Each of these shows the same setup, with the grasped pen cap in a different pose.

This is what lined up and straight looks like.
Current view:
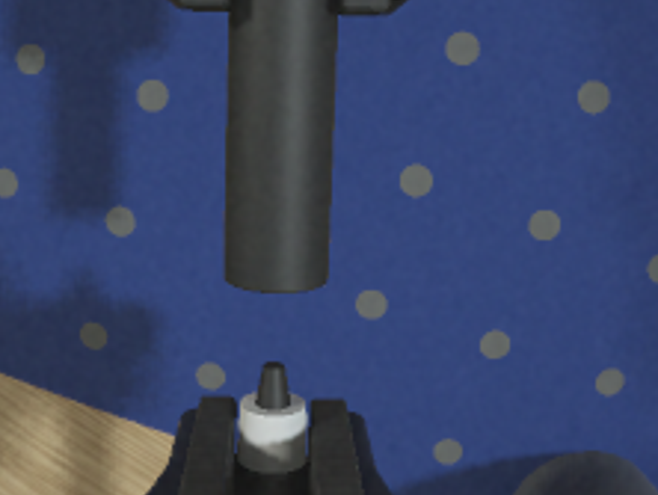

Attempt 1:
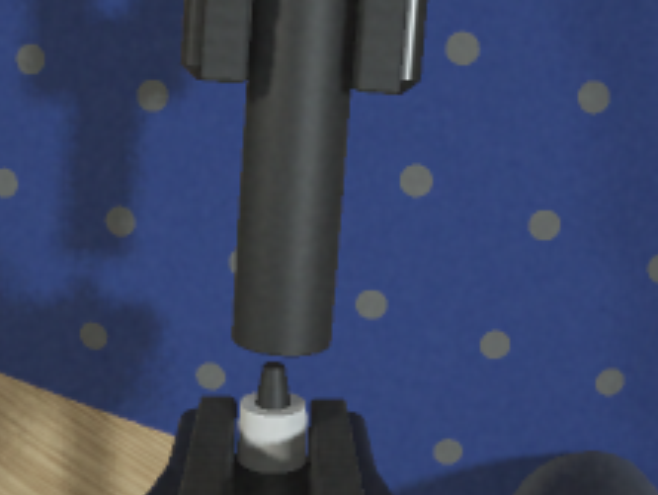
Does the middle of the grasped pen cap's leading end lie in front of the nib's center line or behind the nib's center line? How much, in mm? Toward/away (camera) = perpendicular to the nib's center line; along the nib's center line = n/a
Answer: Behind, 2.7 mm
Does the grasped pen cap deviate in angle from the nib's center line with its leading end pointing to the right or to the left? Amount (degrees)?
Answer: Left, 2°
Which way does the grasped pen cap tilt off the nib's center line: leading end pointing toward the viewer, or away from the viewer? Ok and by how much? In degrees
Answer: Toward, 3°
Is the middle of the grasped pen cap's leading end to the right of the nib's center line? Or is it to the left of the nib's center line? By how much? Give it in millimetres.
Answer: Right, 1.0 mm
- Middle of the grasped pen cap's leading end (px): (281, 341)
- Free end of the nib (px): (273, 365)
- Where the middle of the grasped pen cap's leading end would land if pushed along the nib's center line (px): (280, 359)

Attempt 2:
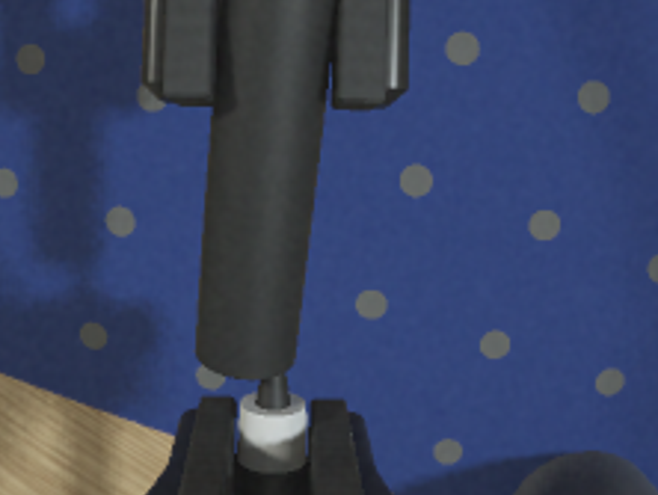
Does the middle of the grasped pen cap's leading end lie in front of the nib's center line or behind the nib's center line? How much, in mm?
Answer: Behind, 0.5 mm
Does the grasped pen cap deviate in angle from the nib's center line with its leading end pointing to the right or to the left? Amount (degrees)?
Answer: Left, 4°
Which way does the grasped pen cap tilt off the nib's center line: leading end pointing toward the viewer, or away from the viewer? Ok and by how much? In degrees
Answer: Away, 9°
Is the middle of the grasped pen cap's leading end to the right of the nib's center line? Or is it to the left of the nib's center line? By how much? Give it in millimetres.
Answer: Left, 4.1 mm
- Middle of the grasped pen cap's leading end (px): (245, 355)
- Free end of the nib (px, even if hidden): (273, 365)
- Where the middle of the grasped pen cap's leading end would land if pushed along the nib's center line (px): (245, 363)

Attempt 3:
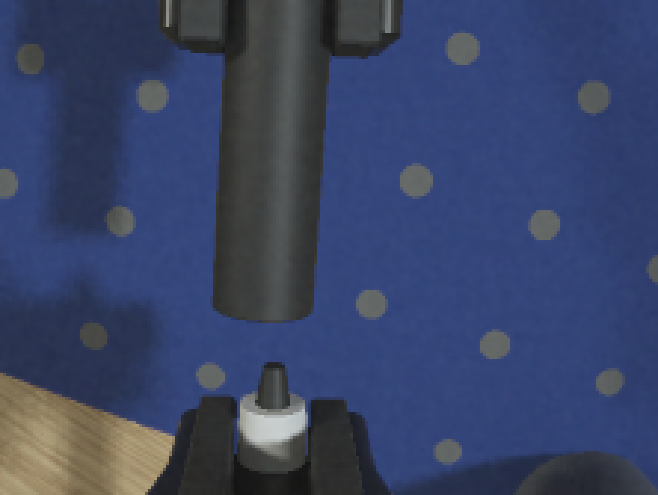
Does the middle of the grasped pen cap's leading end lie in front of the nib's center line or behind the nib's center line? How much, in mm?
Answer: Behind, 2.5 mm
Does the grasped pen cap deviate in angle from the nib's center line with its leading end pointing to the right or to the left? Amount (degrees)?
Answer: Left, 2°
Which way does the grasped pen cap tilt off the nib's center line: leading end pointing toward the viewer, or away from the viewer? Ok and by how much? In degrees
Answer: Toward, 2°
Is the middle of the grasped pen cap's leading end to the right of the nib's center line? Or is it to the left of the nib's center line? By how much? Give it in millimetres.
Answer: Left, 1.7 mm
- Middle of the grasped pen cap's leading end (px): (262, 309)
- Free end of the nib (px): (273, 365)
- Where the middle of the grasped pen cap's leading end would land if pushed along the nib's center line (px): (261, 359)

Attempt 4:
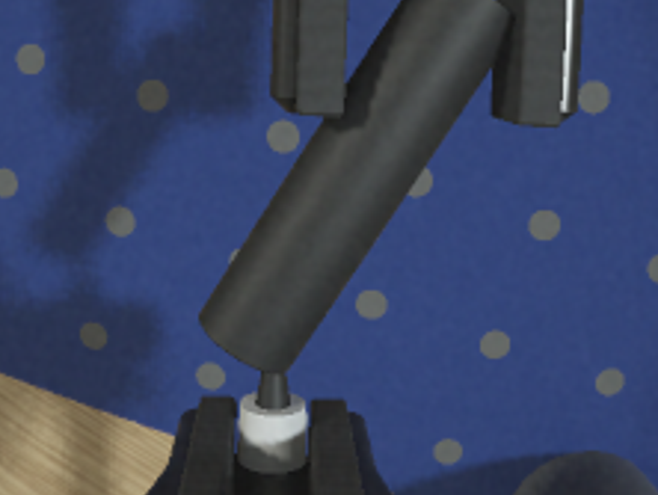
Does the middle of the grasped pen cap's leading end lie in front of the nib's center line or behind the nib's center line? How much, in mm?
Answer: In front, 4.1 mm
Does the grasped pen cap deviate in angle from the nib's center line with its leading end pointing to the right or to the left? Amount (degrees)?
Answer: Left, 31°
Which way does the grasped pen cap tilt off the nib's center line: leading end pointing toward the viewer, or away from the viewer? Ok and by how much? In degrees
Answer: Away, 2°
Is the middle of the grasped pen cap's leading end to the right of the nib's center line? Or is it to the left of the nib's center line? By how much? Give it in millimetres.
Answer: Left, 4.3 mm
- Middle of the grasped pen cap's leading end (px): (243, 342)
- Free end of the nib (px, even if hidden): (273, 365)
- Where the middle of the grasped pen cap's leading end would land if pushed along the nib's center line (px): (242, 375)
